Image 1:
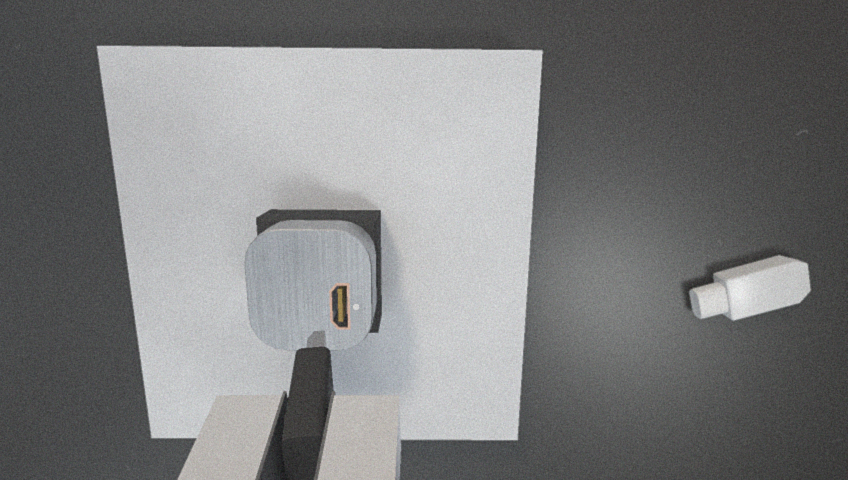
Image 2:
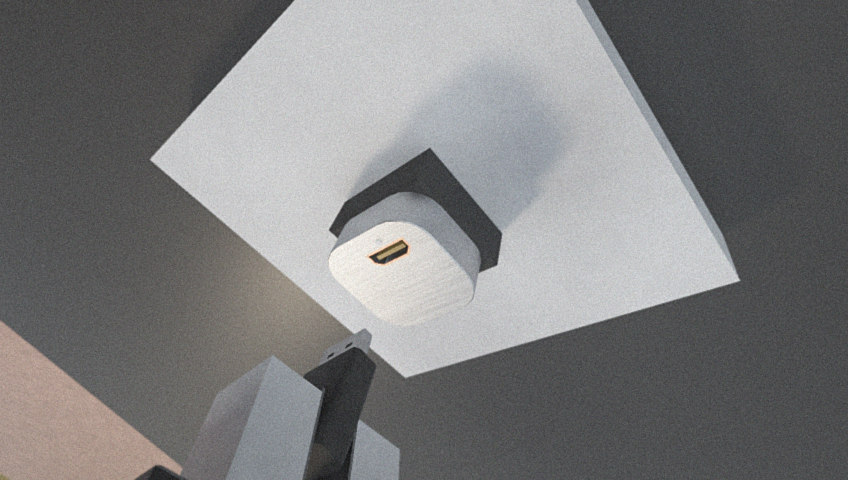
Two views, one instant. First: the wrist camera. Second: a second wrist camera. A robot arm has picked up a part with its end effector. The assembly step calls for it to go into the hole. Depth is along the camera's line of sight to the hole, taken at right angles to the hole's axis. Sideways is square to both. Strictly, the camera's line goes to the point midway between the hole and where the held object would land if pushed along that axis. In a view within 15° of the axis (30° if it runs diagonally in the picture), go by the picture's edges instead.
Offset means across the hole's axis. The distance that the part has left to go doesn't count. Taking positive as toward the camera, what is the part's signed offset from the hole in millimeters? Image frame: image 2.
-0.8 mm
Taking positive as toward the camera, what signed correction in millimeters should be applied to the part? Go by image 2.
+0.8 mm
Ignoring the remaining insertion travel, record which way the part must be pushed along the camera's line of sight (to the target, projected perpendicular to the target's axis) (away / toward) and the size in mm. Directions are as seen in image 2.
Toward, 0.8 mm
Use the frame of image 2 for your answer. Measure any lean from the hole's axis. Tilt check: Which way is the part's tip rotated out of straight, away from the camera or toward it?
The tip is rotated 14° away from the camera.
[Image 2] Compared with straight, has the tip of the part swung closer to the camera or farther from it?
farther
